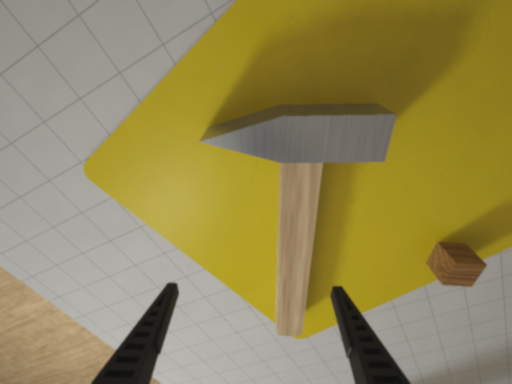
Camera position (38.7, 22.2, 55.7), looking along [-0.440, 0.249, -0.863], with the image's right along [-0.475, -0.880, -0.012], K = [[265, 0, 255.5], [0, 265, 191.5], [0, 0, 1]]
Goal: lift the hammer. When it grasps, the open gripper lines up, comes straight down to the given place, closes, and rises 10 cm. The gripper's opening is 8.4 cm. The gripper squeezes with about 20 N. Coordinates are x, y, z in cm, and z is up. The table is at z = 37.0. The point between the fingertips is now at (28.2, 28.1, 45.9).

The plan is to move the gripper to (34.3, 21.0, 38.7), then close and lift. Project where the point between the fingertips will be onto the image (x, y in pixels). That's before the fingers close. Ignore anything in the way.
(310, 98)

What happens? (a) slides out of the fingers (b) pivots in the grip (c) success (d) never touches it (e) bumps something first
d

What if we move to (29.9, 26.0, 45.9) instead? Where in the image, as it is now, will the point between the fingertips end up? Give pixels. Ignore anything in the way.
(275, 256)

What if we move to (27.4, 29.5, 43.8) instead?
(242, 276)

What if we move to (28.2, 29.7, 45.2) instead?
(230, 288)

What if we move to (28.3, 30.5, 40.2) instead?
(227, 236)
